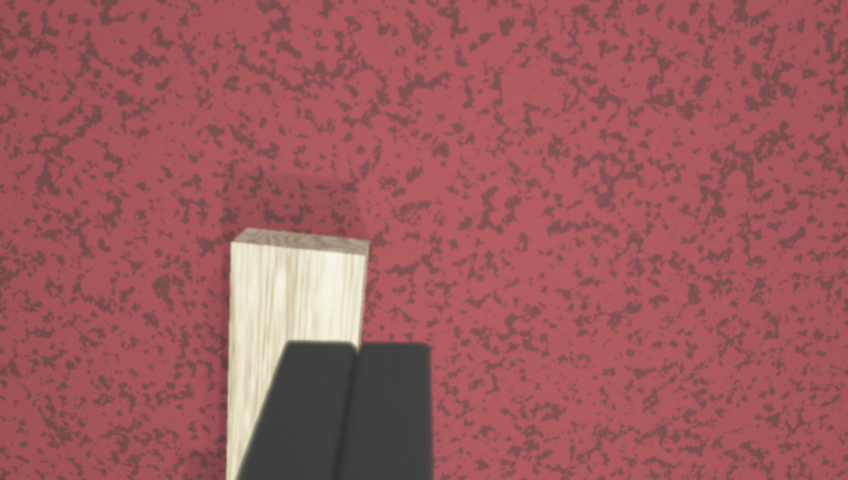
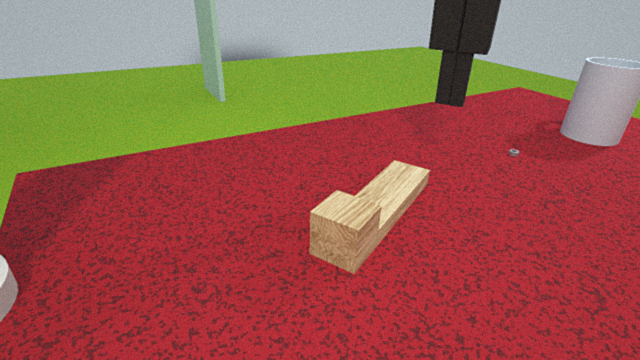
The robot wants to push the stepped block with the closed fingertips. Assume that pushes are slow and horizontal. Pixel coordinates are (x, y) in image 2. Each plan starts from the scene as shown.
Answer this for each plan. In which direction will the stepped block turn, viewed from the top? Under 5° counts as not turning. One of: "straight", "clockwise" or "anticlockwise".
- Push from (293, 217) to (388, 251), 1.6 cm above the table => anticlockwise
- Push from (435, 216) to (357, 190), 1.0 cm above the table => anticlockwise
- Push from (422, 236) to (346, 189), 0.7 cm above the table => anticlockwise
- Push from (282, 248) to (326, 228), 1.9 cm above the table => straight
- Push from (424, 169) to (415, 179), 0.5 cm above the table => straight
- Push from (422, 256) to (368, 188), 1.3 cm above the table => anticlockwise
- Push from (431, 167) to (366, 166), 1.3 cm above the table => anticlockwise
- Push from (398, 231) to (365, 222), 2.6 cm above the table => clockwise
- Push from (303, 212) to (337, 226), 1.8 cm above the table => anticlockwise
